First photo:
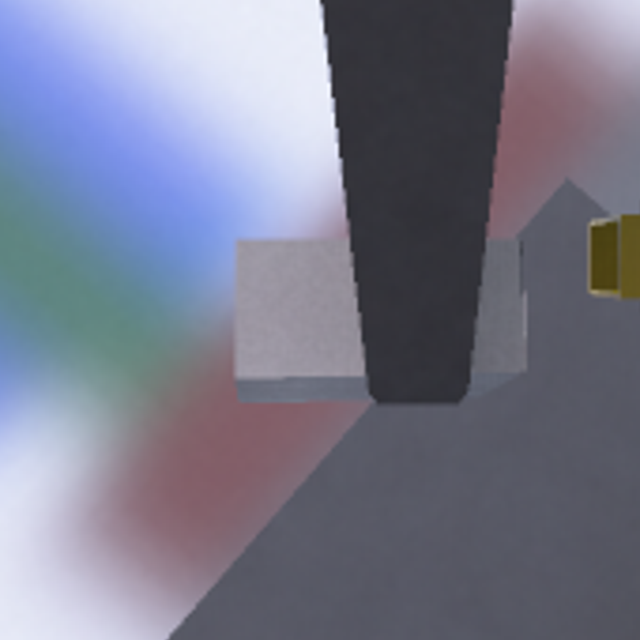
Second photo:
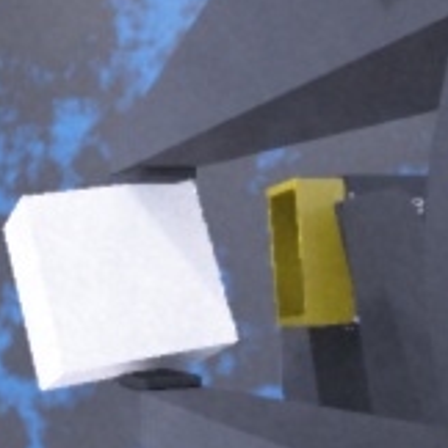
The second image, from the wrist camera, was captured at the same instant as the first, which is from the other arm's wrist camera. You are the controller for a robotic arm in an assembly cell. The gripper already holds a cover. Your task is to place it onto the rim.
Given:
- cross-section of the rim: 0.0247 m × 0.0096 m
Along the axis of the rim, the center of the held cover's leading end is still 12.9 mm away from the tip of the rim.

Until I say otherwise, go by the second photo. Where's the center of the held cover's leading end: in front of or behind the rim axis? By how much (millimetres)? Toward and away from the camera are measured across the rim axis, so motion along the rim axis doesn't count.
7.9 mm behind

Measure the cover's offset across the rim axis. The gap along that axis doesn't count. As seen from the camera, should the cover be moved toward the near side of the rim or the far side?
near

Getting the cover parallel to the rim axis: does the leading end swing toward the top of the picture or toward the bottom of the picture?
Down

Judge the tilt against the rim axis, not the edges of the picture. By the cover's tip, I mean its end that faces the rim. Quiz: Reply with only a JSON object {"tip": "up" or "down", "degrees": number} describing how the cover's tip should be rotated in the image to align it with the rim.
{"tip": "down", "degrees": 7.0}

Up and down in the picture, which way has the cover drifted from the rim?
Down

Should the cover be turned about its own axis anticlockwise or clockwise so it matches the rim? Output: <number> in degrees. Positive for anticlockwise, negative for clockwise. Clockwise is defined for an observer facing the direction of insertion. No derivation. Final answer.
-11.2

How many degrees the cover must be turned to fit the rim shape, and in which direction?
11.2° clockwise

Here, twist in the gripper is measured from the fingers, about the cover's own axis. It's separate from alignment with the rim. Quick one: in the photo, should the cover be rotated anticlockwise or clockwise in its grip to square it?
It should be rotated clockwise in its grip.

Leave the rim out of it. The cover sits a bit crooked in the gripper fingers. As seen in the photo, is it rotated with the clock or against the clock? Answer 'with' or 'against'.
against

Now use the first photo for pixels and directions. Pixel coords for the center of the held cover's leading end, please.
(499, 324)

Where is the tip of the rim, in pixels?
(603, 257)

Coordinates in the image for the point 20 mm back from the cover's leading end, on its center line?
(332, 327)

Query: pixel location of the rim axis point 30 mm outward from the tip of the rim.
(357, 257)

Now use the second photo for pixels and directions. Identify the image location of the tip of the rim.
(286, 254)

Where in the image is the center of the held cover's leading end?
(198, 269)

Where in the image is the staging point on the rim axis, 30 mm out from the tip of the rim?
(124, 256)

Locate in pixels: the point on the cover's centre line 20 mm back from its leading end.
(92, 286)

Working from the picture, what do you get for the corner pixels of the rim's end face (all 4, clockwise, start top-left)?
(267, 189), (296, 177), (307, 323), (277, 327)

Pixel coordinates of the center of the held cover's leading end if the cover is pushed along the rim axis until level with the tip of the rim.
(263, 268)

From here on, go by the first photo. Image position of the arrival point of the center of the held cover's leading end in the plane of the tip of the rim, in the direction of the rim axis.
(605, 324)
